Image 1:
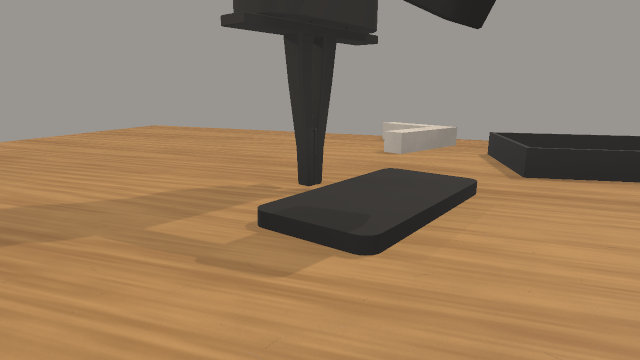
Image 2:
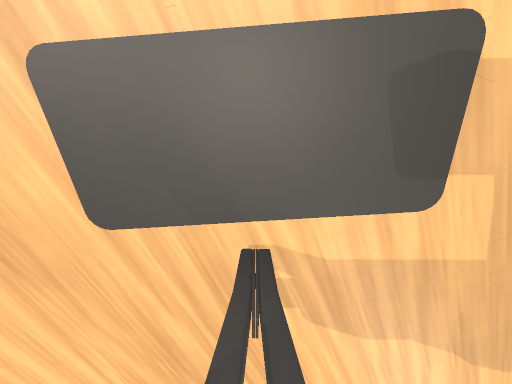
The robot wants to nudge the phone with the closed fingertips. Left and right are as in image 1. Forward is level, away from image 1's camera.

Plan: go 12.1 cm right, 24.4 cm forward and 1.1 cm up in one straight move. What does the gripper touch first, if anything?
The L-shaped block
